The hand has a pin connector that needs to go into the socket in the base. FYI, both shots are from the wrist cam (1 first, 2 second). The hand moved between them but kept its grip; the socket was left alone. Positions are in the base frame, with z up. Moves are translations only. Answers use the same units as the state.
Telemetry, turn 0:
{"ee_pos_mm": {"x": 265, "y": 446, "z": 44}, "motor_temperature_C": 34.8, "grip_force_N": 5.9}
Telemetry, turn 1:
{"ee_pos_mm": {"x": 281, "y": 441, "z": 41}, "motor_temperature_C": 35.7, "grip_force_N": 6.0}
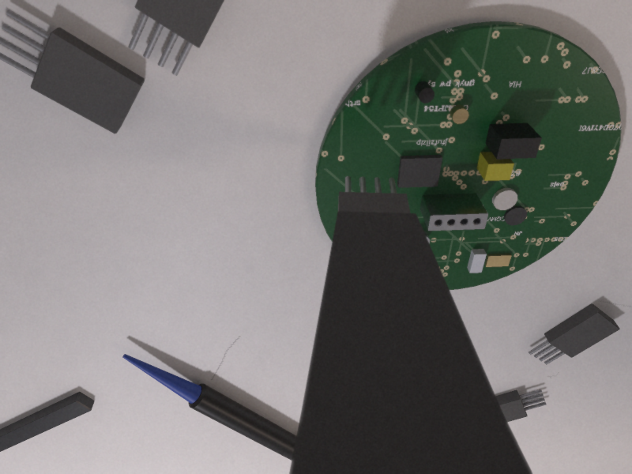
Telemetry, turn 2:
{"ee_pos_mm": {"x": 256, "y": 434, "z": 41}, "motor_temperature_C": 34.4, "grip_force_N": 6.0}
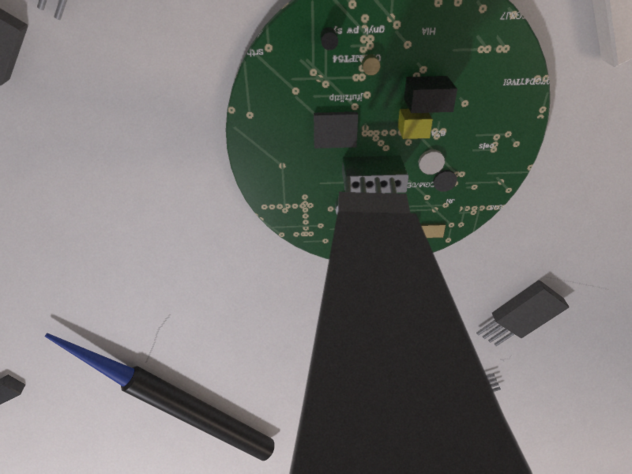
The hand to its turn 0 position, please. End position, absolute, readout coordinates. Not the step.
{"x": 265, "y": 446, "z": 44}
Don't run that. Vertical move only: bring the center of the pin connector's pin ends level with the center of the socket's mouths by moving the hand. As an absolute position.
{"x": 256, "y": 434, "z": 38}
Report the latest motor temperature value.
34.4 C
